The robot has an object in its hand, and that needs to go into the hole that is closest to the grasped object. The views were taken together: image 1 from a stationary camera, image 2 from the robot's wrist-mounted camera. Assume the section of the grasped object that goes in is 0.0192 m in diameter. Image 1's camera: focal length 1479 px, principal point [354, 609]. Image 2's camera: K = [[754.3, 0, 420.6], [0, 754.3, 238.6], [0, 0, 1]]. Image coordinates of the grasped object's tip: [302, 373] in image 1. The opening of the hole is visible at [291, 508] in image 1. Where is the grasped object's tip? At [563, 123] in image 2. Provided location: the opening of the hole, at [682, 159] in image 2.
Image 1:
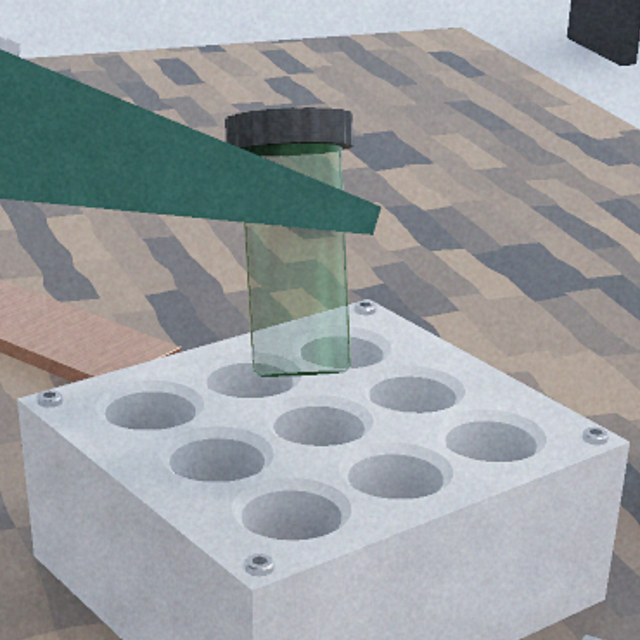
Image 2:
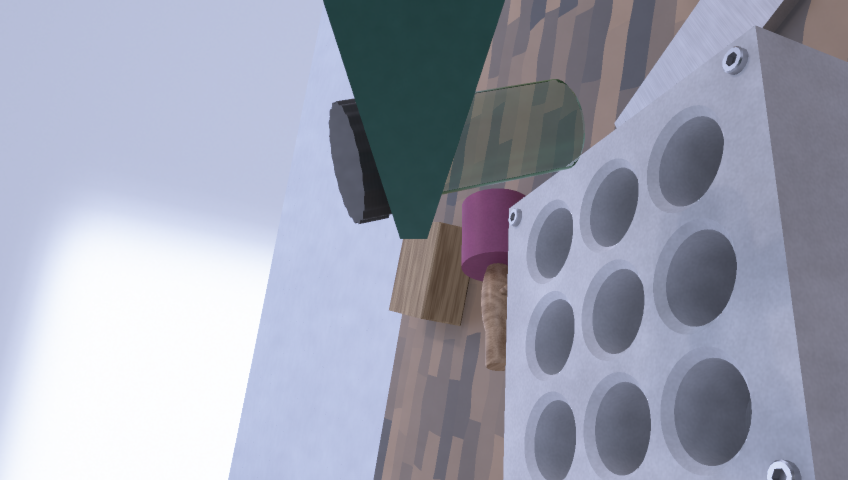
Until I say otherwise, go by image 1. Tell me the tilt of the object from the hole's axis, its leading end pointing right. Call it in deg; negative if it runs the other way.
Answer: 4
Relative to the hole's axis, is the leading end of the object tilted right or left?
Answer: Right
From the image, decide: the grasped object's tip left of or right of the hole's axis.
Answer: Right
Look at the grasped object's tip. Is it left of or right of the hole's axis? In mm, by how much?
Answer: 1.8 mm right
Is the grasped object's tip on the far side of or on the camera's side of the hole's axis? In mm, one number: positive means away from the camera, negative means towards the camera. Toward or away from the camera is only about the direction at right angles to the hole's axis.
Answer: 0.3
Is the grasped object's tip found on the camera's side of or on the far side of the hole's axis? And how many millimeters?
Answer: 0.3 mm to the far side
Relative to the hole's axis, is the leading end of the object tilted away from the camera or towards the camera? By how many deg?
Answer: 24 degrees towards
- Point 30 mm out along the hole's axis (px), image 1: [293, 375]
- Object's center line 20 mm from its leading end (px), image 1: [296, 268]
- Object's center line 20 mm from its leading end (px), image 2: [477, 139]
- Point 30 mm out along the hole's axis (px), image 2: [568, 124]
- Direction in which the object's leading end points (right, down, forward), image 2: [0.93, -0.21, 0.29]
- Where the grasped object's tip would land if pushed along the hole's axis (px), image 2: [677, 158]
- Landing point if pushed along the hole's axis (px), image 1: [300, 507]
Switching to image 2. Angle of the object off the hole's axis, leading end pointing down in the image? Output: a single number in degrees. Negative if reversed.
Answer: -24
